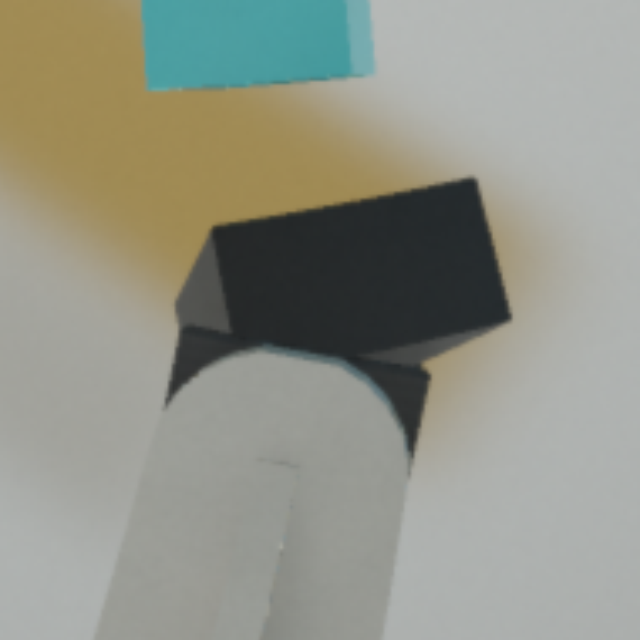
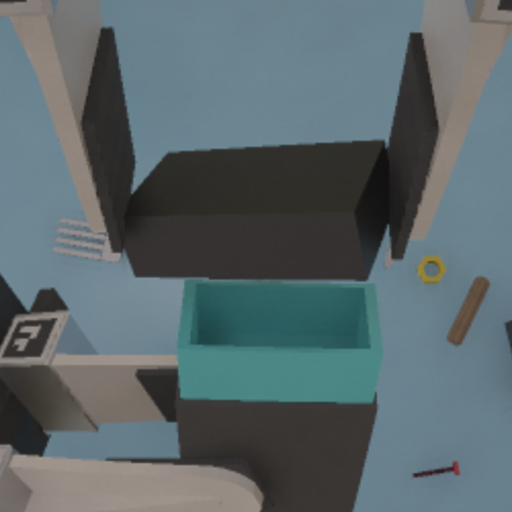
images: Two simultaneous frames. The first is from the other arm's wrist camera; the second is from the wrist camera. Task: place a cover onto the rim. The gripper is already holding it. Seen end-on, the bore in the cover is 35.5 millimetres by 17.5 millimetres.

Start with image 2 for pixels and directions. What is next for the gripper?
Swing the cover's tail end 15° right and 9° to the near side, pivoting on its leading end. Roll it 18° counterclockwise, as seen from its tail end. Move the cover 2.9 mm right and 1.8 mm to the near side. Then push it straight on.
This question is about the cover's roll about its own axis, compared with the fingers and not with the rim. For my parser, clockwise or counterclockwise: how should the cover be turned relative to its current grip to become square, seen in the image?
counterclockwise
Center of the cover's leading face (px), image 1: (305, 249)
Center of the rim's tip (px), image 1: (276, 83)
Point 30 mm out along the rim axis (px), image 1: (298, 395)
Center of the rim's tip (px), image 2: (280, 315)
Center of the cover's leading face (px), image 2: (266, 241)
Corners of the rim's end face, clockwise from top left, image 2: (184, 279), (375, 283), (383, 353), (176, 348)
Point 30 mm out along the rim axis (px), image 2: (287, 178)
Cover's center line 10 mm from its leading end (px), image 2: (252, 189)
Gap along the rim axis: 15.5 mm
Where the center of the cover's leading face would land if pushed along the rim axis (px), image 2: (264, 307)
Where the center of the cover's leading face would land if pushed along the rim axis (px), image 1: (292, 81)
